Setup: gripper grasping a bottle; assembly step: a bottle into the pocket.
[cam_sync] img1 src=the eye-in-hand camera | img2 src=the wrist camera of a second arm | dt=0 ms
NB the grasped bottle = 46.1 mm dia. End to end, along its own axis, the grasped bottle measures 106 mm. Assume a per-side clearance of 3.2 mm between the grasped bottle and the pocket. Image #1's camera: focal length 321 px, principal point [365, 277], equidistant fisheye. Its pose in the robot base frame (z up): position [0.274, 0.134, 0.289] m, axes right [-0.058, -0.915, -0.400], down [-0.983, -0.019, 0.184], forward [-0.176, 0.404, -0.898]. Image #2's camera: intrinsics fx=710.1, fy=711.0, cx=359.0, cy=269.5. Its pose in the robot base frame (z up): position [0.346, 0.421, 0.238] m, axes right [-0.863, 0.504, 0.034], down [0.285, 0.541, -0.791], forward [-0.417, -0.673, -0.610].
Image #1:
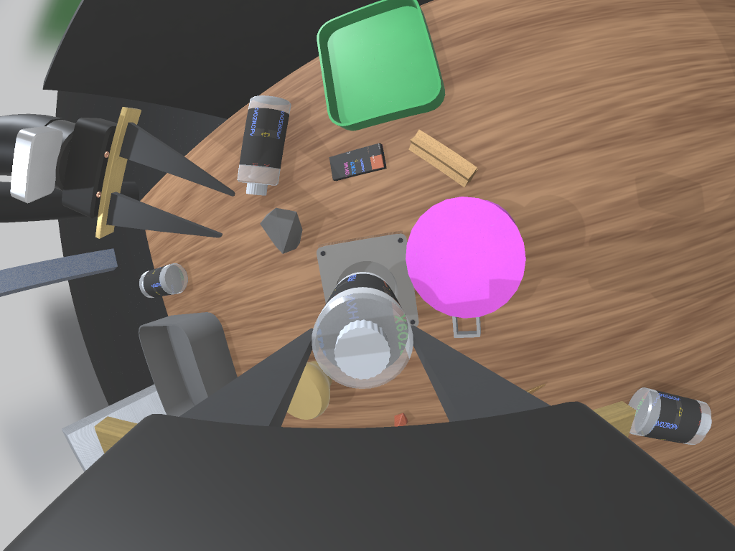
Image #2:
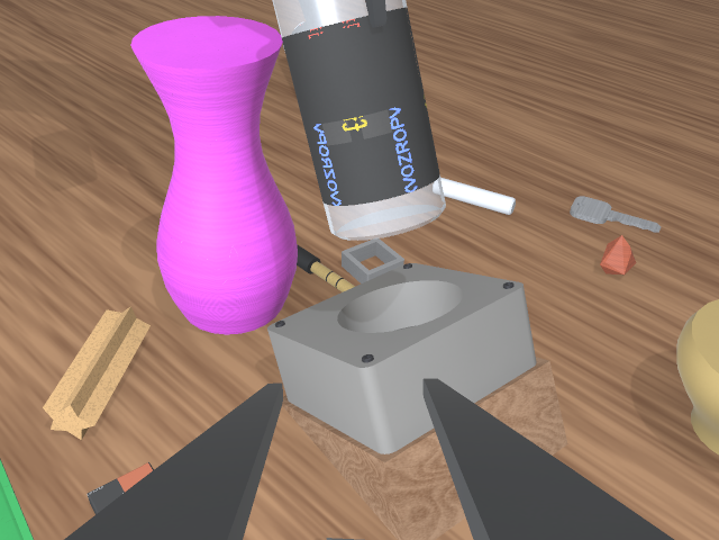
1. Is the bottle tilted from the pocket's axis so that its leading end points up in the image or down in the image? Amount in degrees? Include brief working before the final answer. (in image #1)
Leading end at [362, 302]
50 mm back along its center line: [362, 319]
If it were straight, that would be at [363, 320]
The difference has a component of 0.6 px up in the image
At about 1.67 px/mm, that's 0.6 / 1.67 = 0.4 mm
Its back end leans asin(0.4 / 50) = 0° that way
So: 0 degrees
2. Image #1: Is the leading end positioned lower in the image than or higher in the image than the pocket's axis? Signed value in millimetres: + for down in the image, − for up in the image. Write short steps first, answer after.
Leading end at [362, 302], pocket at [366, 292]
Gap along the axis ≈ 35.8 mm
Pushed straight in, it lands at [362, 294]
Its miss has a component of 2.0 px down in the image
Scale that way ≈ 1.17 px/mm
Offset = 2.0 / 1.17 = 1.7 mm
So: 1.7
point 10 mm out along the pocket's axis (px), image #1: [367, 294]
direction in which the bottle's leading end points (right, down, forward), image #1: [0.00, -0.12, 0.99]
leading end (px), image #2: [388, 221]
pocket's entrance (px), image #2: [399, 304]
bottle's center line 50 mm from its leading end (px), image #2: [360, 93]
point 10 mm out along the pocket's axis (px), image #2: [394, 282]
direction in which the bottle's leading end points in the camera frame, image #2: [0.22, 0.93, 0.31]
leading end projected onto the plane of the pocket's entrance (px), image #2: [407, 305]
